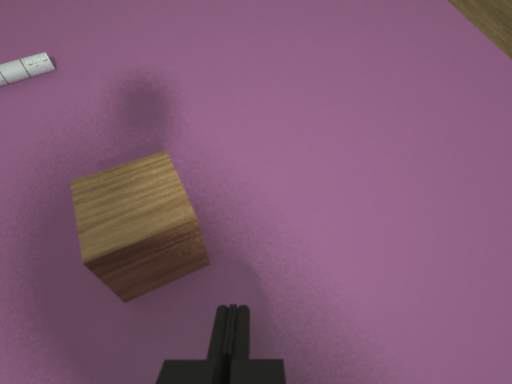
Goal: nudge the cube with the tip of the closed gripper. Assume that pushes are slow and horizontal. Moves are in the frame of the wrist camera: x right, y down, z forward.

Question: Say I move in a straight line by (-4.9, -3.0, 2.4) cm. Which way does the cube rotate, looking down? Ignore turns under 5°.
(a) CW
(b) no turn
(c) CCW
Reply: a

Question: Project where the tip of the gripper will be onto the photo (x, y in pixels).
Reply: (141, 246)

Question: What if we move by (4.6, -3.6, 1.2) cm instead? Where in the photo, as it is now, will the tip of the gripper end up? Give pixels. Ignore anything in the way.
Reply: (331, 237)

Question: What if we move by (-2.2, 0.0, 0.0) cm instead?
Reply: (183, 324)
